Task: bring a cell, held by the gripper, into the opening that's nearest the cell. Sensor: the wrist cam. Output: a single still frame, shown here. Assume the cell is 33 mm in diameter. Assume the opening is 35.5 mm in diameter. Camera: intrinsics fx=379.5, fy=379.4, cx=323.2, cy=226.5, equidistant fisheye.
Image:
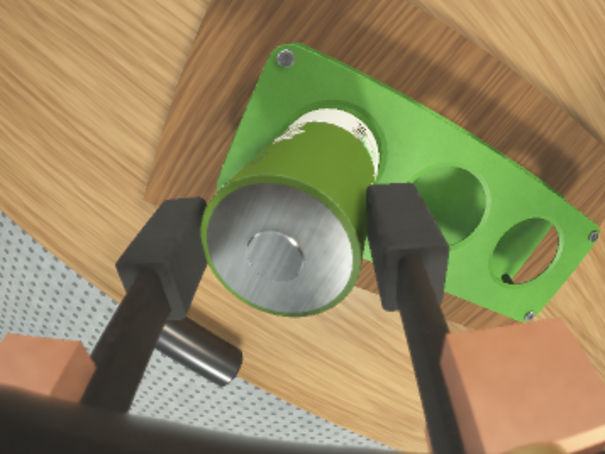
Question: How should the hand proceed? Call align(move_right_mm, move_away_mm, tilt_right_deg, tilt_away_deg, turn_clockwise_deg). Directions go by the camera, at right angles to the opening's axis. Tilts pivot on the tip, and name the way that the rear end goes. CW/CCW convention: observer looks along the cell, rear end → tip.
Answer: align(0.8, 1.2, 11, 1, 0)
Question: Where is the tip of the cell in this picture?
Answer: (329, 156)
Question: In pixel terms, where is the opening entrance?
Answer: (331, 155)
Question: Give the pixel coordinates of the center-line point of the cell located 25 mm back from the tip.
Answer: (314, 184)
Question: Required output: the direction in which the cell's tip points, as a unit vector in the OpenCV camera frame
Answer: [0.18, -0.47, 0.86]
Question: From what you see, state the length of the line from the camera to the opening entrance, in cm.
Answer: 13.3 cm
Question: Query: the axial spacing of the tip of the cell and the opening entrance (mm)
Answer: 5.3
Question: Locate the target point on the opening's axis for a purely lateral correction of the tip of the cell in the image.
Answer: (332, 159)
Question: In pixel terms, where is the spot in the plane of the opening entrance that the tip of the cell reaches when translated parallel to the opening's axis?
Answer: (329, 152)
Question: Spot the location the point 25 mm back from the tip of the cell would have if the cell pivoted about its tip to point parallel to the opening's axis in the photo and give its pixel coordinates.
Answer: (331, 185)
